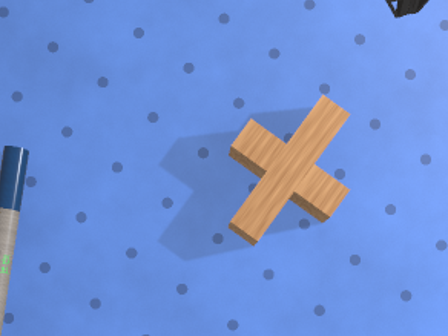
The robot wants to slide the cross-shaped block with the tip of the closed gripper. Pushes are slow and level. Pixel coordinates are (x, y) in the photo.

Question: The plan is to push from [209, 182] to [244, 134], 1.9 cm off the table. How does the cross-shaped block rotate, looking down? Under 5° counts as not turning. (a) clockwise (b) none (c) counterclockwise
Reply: a
